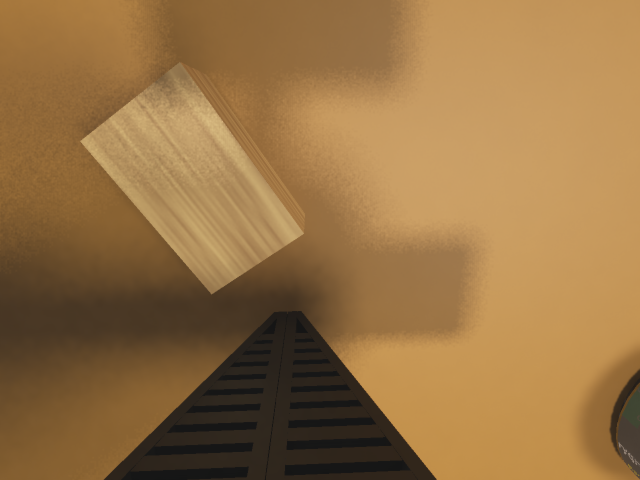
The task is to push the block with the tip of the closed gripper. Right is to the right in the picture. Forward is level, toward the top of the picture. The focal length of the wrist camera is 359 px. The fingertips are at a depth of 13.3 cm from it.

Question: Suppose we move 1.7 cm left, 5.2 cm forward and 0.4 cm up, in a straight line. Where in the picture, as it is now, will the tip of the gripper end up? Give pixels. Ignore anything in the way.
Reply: (230, 192)

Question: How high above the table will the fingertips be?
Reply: 1.5 cm

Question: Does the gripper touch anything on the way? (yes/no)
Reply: yes
